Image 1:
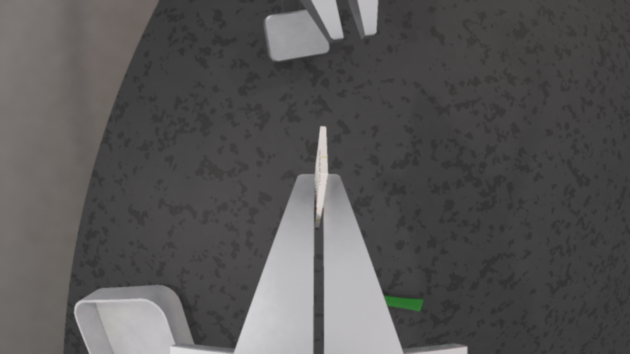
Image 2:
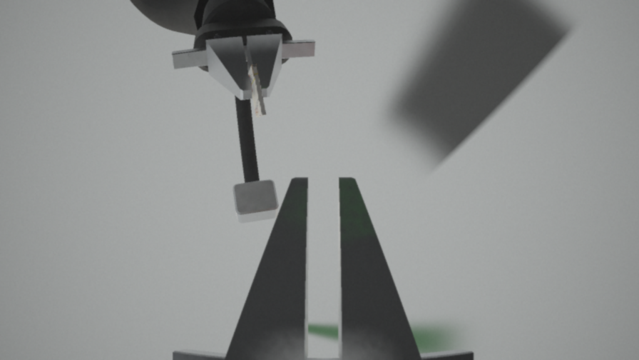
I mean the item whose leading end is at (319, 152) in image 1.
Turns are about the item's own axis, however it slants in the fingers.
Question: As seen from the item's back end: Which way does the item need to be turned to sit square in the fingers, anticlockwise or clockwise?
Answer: Anticlockwise
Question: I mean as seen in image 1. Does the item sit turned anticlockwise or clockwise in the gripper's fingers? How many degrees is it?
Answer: 6 deg clockwise
